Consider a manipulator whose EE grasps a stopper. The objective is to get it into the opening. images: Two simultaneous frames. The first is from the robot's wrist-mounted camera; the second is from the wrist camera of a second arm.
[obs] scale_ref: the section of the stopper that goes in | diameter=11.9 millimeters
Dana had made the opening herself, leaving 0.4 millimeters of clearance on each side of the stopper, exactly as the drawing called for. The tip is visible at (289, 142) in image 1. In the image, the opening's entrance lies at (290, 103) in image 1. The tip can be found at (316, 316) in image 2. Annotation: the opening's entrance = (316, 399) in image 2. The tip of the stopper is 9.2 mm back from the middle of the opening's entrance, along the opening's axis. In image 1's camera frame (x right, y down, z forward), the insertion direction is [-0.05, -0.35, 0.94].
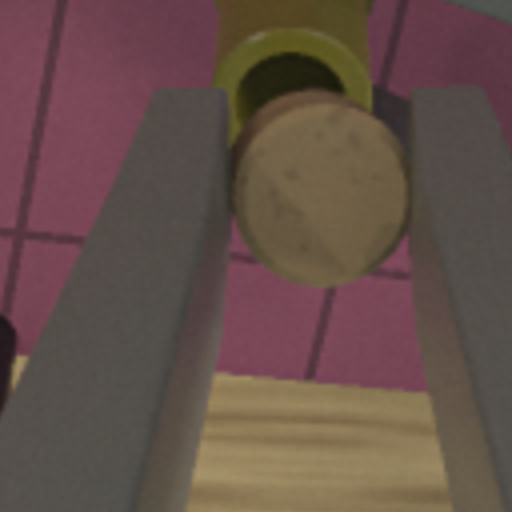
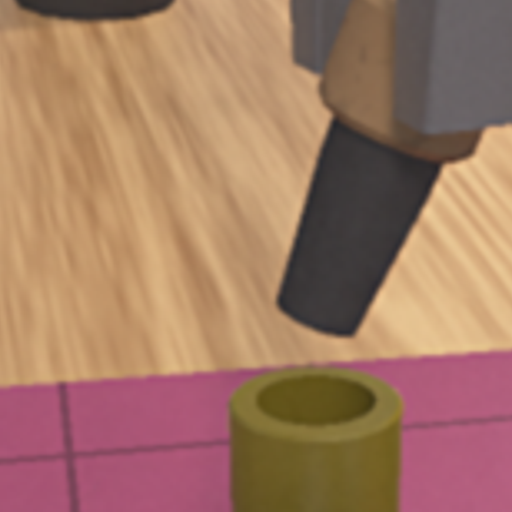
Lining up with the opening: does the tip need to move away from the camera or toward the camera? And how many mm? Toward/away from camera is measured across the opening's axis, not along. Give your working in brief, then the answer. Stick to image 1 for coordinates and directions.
Image 1: tip at (289, 142), opening at (290, 103)
Image 2: tip at (316, 316), opening at (316, 399)
Let g be the gap along the axis, d the offset away from image 1's camera, and s the offset to the right in image 1
s ≈ -0.1 mm
In image 1 it looks 4.2 mm out along the axis: 0.46 g + 0.89 d = 4.2
In image 2 it looks 8.4 mm out along the axis: 0.91 g - 0.15 d - 0.39 s = 8.4
Solving: g = 9.2 mm, d = 0.0 mm
Final answer: 0.0 mm
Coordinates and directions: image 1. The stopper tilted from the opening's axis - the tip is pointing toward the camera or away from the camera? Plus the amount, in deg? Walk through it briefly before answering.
Tip at (289, 142)
30 mm back along its center line: (322, 192)
If it were straight, that would be at (284, 300)
The difference has a component of 97.3 px toward the camera
At about 9.46 px/mm, that's 97.3 / 9.46 = 10.3 mm
Its back end leans asin(10.3 / 30) = 20° that way, so its tip points away from the camera
Final answer: Away, 20 degrees
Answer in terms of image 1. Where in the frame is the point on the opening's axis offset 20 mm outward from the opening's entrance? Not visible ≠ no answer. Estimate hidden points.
(288, 194)
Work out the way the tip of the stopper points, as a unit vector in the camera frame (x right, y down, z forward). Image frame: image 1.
[-0.17, -0.01, 0.99]
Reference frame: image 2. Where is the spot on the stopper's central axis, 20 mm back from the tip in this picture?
(390, 135)
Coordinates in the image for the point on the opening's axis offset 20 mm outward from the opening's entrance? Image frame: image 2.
(316, 214)
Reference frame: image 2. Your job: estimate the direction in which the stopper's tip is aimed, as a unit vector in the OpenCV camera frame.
[-0.38, 0.86, 0.34]
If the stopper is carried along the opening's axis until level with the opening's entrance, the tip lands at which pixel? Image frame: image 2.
(316, 399)
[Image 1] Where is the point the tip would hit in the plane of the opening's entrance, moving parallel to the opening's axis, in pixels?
(290, 102)
